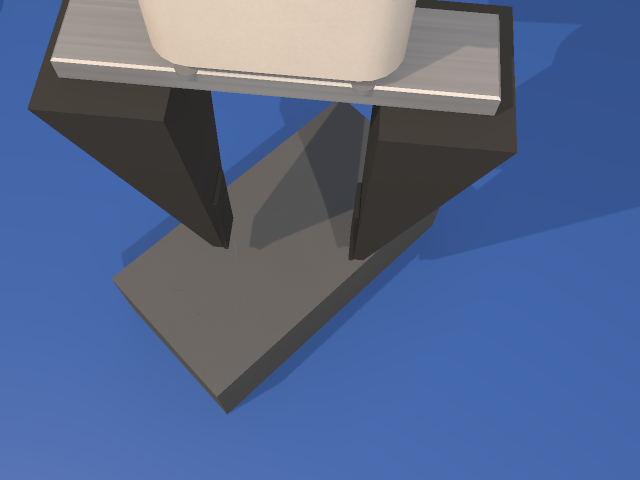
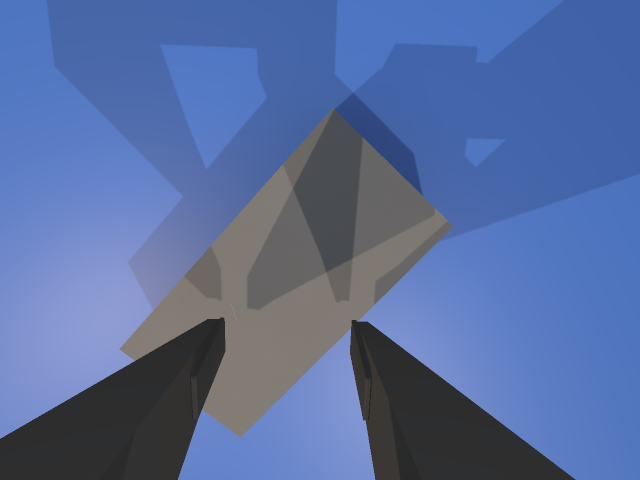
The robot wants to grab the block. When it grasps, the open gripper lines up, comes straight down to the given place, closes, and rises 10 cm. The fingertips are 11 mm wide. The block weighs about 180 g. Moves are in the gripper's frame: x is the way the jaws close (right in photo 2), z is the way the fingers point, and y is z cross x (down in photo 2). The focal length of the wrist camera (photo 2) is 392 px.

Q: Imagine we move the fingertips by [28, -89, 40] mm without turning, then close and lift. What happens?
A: The fingers miss it, and close on air.
